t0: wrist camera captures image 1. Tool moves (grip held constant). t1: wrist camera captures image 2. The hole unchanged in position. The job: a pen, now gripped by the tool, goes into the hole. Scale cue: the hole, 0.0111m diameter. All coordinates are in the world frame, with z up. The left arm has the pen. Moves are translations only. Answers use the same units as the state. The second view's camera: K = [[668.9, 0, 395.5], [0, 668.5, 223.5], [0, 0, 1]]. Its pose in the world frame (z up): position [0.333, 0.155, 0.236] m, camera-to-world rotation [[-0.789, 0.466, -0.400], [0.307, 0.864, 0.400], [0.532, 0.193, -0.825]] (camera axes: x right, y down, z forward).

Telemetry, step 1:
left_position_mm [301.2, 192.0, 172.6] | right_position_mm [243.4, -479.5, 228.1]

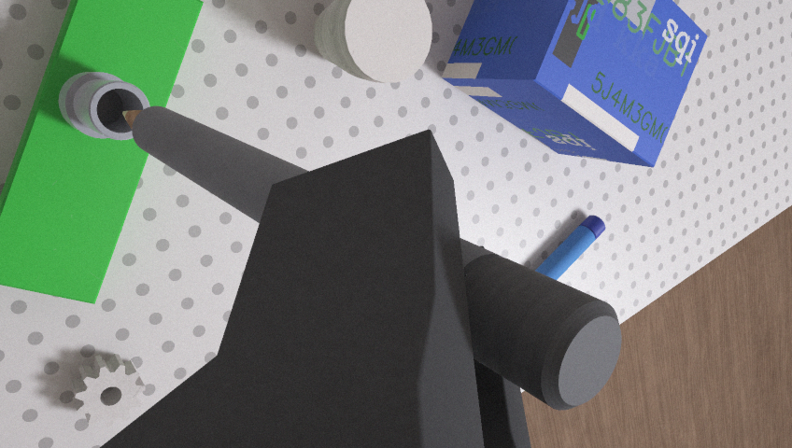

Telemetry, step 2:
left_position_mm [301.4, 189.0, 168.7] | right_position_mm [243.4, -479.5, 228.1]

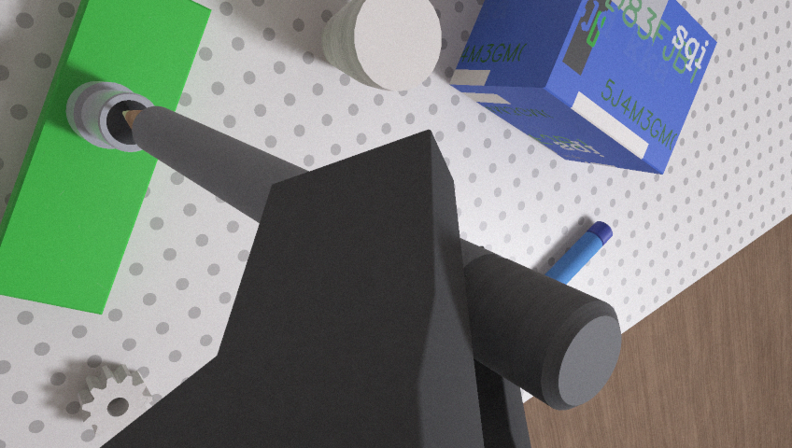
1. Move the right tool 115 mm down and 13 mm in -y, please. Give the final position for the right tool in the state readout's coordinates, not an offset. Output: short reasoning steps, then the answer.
Now at [243.4, -479.5, 228.1]
Move by [0.0, -13.0, -115.0]
x: 243.4 + 0.0 = 243.4
y: -479.5 - 13.0 = -492.5
z: 228.1 - 115.0 = 113.1
=> [243.4, -492.5, 113.1]
